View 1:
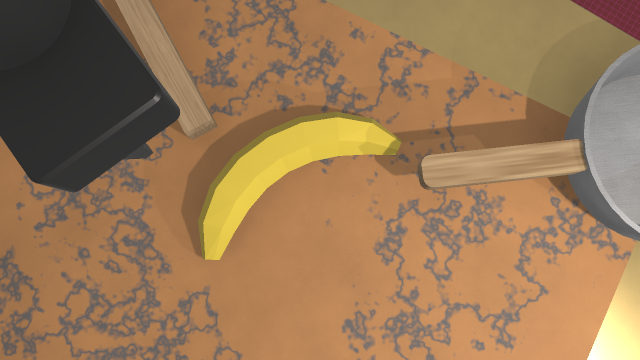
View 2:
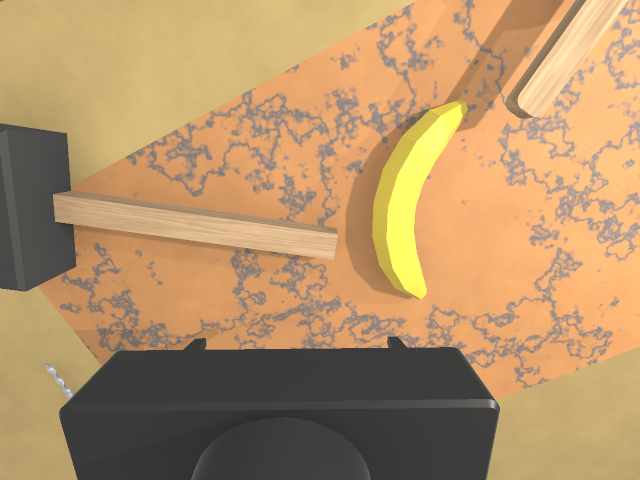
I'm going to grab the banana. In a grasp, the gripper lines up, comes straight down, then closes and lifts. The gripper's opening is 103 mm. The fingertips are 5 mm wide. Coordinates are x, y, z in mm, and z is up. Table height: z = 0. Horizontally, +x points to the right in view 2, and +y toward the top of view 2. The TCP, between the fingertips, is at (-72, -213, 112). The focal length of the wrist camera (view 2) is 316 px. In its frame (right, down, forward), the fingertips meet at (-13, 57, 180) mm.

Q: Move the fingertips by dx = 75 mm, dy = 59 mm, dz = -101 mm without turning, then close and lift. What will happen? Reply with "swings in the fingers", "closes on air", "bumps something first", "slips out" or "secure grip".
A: secure grip

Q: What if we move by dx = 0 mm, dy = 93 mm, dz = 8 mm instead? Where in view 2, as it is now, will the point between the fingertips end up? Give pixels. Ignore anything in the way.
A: (292, 175)

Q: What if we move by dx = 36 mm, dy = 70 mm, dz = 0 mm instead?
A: (365, 219)

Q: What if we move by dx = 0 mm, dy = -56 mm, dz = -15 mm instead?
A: (300, 400)

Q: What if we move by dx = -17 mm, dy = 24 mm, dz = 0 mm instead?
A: (265, 302)

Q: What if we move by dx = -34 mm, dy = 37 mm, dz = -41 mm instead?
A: (247, 255)

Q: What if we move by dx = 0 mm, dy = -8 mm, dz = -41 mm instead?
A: (300, 316)

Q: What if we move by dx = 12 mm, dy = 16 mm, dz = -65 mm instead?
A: (317, 271)

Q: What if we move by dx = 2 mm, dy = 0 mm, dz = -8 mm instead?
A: (300, 333)
